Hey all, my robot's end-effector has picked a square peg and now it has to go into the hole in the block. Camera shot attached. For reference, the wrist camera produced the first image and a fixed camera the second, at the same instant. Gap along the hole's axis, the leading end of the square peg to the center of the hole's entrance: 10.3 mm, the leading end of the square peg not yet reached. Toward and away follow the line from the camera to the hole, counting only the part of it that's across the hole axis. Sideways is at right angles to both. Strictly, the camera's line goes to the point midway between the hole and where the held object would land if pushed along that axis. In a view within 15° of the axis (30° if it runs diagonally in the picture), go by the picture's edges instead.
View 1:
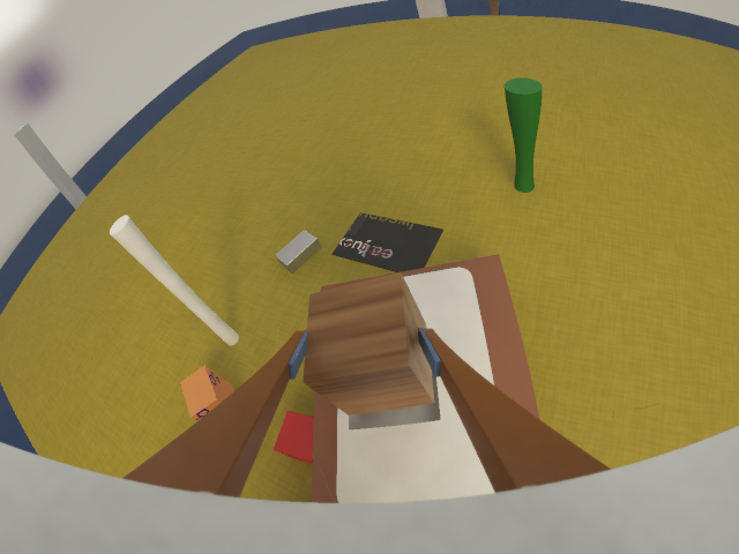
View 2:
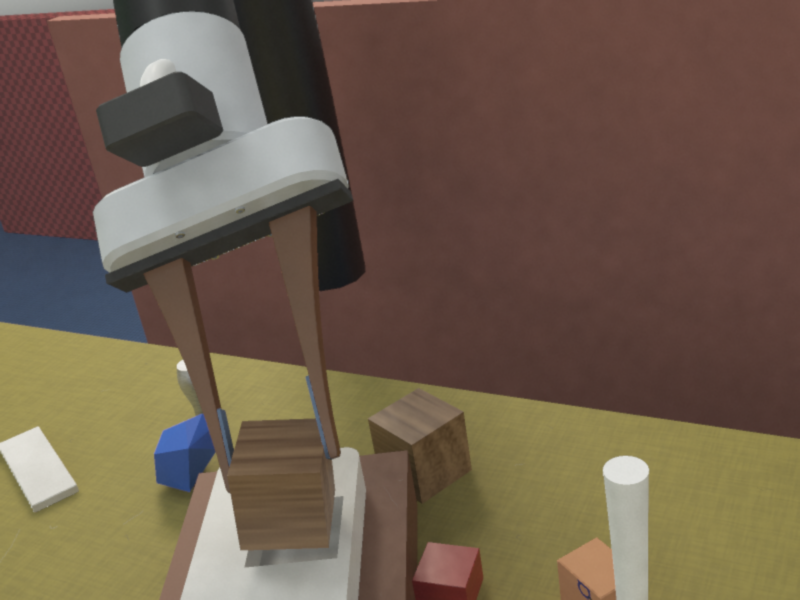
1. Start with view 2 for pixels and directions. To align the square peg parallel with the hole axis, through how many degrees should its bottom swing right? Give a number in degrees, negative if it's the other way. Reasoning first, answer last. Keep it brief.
Bottom at (289, 519)
30 mm back along its center line: (282, 470)
If it were straight, that would be at (276, 470)
The difference has a component of 5.7 px right
At about 2.14 px/mm, that's 5.7 / 2.14 = 2.7 mm
Its tail end leans asin(2.7 / 30) = 5° that way, so its bottom points left
Answer: +5
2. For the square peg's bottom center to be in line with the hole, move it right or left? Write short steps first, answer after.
Bottom at (289, 519), hole at (295, 530)
Gap along the axis ≈ 10.3 mm
Pushed straight in, it lands at (293, 535)
Its miss has a component of 3.2 px left
Scale that way ≈ 2.05 px/mm
Offset = 3.2 / 2.05 = 1.6 mm
Answer: Right
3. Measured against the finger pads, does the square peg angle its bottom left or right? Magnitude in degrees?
21° left
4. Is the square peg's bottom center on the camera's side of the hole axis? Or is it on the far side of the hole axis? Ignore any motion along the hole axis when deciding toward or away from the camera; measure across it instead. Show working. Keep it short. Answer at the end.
View 2: bottom at (289, 519), hole at (295, 530)
View 1: bottom at (388, 369), hole at (391, 383)
Let g be the gap along the axis, d the offset away from view 2's camera, and s the offset to the right in view 2
s ≈ -1.5 mm
In view 2 it looks 6.0 mm out along the axis: 0.77 g + 0.64 d = 6.0
In view 1 it looks 6.7 mm out along the axis: 0.41 g - 0.9 d + 0.15 s = 6.7
Solving: g = 10.3 mm, d = -3.0 mm
Answer: Camera's side
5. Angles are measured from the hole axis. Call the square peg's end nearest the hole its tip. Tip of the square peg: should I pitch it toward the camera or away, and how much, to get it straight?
Toward, 2°
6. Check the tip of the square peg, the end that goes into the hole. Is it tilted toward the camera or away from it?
Away from it
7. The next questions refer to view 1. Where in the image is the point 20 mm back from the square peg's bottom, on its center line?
(374, 352)
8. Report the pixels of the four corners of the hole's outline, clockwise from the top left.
(349, 349), (431, 337), (440, 420), (348, 429)
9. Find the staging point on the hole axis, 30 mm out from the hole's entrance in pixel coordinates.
(377, 358)
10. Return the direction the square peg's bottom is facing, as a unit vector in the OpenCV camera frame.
[0.35, 0.57, 0.74]
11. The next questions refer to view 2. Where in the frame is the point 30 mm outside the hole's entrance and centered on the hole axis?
(283, 482)
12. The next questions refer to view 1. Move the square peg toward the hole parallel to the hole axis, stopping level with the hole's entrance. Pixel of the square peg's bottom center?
(392, 377)
